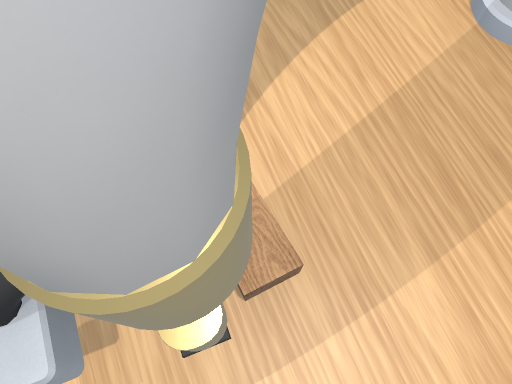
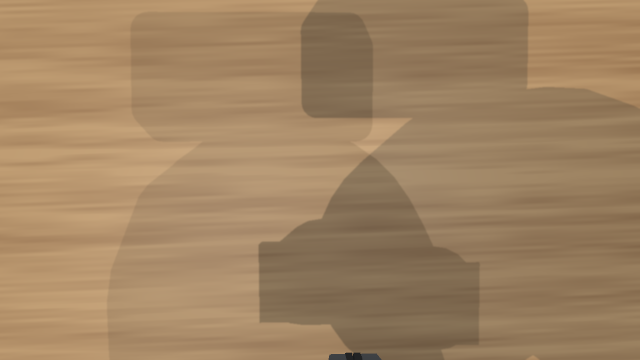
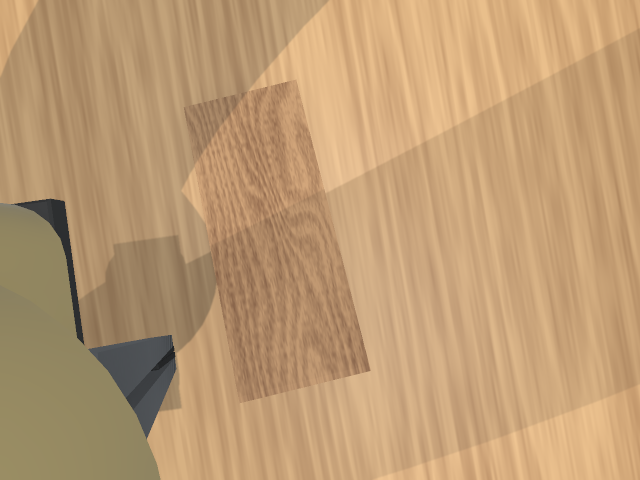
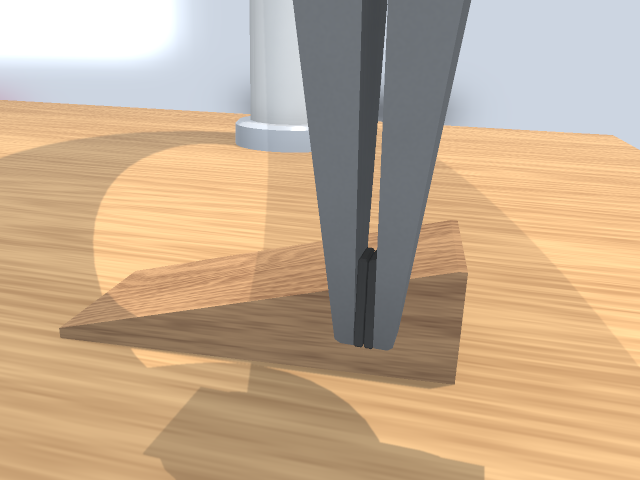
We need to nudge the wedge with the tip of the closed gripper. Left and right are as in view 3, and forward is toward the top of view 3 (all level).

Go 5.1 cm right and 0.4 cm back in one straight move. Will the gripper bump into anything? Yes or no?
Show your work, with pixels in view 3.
Path of the gripper's tip: (163, 352) to (315, 366)
Height above the table: 2.2 cm to 2.2 cm
After 1.9 cm, a finger hits the wedge at (227, 340).
Answer: Yes
